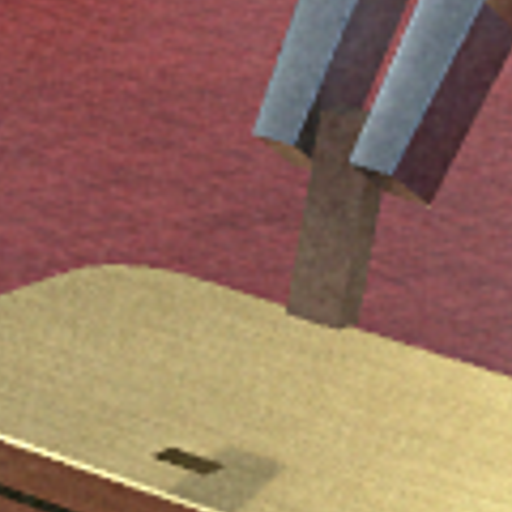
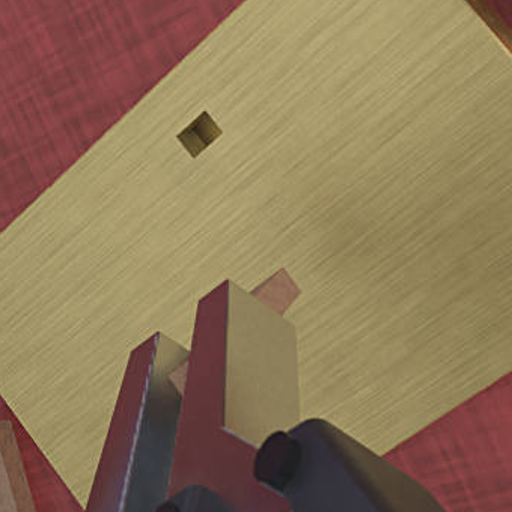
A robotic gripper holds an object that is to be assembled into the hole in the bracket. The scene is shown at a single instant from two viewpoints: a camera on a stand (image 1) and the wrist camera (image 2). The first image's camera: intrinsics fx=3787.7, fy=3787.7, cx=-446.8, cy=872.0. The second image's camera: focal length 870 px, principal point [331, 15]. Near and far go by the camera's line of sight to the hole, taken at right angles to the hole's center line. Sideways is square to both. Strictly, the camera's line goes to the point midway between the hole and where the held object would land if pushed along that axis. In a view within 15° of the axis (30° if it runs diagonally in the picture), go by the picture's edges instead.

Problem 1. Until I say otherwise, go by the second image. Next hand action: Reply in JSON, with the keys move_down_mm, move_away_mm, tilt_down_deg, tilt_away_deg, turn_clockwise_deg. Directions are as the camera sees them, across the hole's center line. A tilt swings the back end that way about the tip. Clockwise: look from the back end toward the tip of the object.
{"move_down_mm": -27.6, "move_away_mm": 1.1, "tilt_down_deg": 0, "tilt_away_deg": 0, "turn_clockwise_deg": -2}
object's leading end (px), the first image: [321, 318]
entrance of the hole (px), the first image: [188, 461]
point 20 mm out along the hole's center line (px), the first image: [214, 301]
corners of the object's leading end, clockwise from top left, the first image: [285, 313], [306, 306], [358, 323], [337, 330]
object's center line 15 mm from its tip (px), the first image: [343, 200]
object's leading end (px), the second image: [275, 291]
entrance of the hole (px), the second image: [199, 134]
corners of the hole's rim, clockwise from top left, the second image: [175, 136], [205, 109], [223, 132], [193, 159]
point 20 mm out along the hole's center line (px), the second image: [138, 168]
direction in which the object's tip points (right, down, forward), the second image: [0.32, -0.12, 0.94]
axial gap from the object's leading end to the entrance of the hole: 12.0 mm
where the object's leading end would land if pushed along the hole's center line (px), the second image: [302, 261]
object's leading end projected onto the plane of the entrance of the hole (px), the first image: [305, 409]
